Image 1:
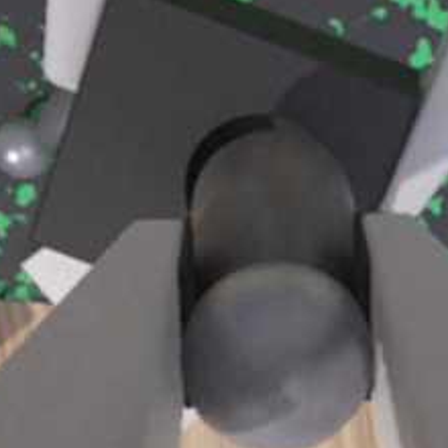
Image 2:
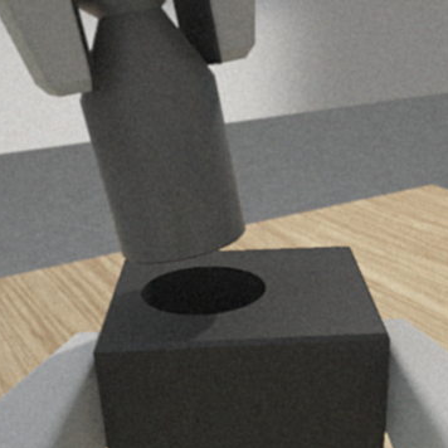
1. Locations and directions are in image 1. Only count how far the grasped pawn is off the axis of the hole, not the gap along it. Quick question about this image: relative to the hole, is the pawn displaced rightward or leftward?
It's displaced rightward.
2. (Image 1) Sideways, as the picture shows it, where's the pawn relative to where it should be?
Too far right
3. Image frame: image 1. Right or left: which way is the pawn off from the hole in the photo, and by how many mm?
Right, 2.8 mm
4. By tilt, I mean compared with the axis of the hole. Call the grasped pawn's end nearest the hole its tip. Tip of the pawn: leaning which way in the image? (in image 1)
Left
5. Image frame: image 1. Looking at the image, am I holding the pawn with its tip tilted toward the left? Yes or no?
Yes
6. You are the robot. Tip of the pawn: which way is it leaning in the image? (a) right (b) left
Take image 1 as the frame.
b
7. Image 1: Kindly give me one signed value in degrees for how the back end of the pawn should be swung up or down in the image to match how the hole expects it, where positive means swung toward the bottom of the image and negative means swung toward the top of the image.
-6°
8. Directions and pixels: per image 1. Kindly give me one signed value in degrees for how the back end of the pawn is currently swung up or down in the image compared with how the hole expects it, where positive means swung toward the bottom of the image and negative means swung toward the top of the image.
+6°
